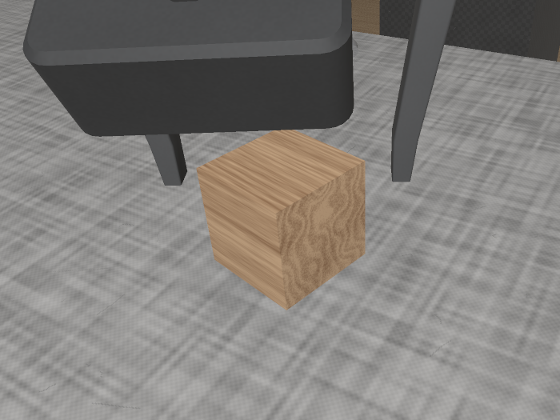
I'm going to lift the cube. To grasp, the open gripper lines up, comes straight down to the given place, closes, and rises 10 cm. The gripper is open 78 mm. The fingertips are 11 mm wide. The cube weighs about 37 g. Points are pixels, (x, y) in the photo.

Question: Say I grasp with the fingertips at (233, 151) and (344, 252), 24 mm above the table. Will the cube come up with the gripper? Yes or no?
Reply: Yes
